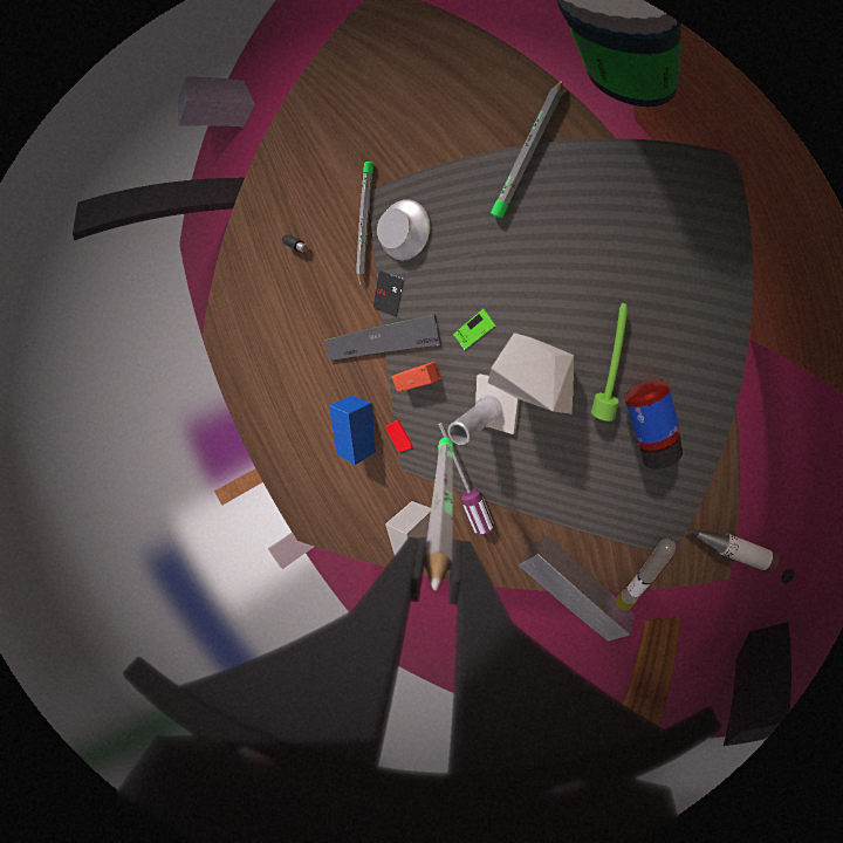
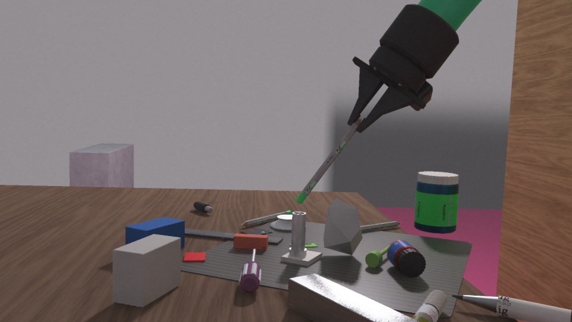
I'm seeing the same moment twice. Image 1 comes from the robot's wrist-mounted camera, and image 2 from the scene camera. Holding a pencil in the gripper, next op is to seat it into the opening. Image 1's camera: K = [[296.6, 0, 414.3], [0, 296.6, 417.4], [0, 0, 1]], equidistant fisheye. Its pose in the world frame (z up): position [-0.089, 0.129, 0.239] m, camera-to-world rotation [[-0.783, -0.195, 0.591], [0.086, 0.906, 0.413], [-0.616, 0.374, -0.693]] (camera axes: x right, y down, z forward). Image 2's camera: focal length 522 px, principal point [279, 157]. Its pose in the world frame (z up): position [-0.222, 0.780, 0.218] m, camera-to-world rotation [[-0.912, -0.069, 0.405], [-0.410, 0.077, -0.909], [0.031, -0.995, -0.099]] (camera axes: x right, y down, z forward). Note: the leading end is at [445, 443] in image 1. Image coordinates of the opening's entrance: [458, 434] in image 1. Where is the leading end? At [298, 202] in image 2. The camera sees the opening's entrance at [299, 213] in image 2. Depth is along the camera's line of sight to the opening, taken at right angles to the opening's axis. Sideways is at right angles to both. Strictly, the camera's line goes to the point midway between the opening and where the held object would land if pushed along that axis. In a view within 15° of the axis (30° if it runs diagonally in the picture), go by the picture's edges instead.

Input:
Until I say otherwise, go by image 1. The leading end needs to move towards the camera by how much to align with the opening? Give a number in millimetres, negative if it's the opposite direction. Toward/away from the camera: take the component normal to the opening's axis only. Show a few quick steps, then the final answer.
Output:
Image 1: leading end at [445, 443], opening at [458, 434]
Image 2: leading end at [298, 202], opening at [299, 213]
Let g be the gap along the axis, d the offset away from image 1's camera, and s the offset downward in image 1
s ≈ -0.1 mm
In image 1 it looks 9.7 mm out along the axis: 0.66 g + 0.75 d = 9.7
In image 2 it looks 12.6 mm out along the axis: 0.98 g - 0.08 d - 0.18 s = 12.6
Solving: g = 13.0 mm, d = 1.5 mm
=> 1.5

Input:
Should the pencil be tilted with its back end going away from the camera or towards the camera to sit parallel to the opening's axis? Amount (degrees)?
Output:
away, 32 deg
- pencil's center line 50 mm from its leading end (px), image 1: [444, 475]
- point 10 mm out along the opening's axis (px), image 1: [450, 440]
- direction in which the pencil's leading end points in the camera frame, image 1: [0.12, -0.21, 0.97]
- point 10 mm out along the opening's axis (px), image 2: [299, 204]
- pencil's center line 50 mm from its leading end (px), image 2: [324, 167]
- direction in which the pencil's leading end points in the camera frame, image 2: [-0.59, 0.80, 0.09]
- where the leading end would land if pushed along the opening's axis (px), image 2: [297, 213]
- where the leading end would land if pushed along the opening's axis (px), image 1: [456, 435]

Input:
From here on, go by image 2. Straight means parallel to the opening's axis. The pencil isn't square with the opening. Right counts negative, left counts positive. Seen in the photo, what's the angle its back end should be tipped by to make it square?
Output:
35°
